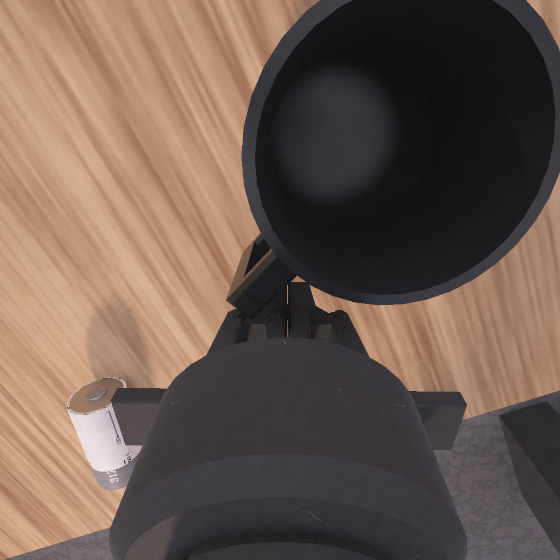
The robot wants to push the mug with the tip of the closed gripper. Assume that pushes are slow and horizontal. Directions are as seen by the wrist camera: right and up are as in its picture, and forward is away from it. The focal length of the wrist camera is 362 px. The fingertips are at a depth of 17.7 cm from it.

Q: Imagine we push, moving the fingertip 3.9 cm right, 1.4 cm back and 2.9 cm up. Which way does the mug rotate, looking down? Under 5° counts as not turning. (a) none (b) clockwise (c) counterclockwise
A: c

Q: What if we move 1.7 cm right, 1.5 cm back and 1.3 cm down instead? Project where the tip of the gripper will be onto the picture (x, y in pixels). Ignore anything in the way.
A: (326, 325)

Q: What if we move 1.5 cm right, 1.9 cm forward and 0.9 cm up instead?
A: (314, 275)

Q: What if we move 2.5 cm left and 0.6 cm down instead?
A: (236, 305)

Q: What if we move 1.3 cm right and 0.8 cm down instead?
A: (315, 309)
